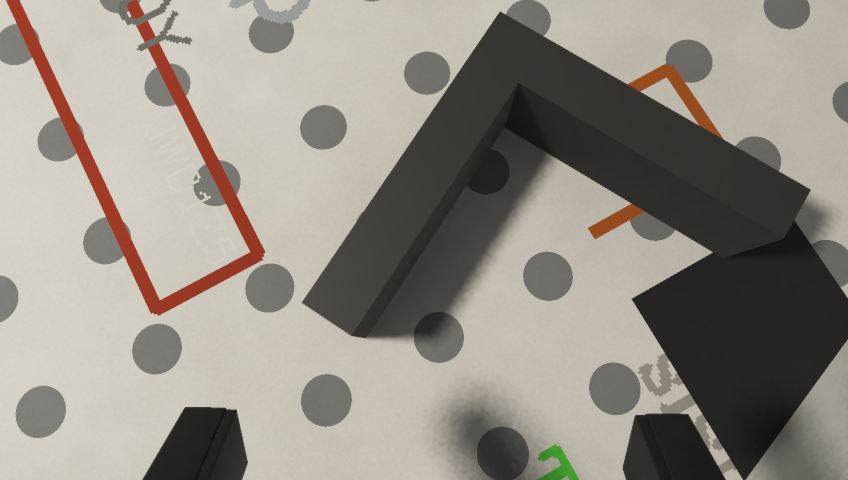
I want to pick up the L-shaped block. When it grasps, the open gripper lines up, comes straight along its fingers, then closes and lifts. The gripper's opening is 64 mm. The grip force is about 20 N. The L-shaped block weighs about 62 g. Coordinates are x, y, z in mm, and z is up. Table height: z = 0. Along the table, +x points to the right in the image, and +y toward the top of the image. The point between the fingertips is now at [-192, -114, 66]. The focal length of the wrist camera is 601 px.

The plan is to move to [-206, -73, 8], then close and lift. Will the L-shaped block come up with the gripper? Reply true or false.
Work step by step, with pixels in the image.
Open fingertips: [268, 249] and [500, 251]
Their height above the table: 8 mm
Way in: clear.
The fingers overlap it by 32 mm from their tips.
Width at the pads: 28 mm
Once gripped, the pads press on it head-on.
Weight: about 62 g
Center of mass: [525, 170]
The pads can hold that.
Answer: true
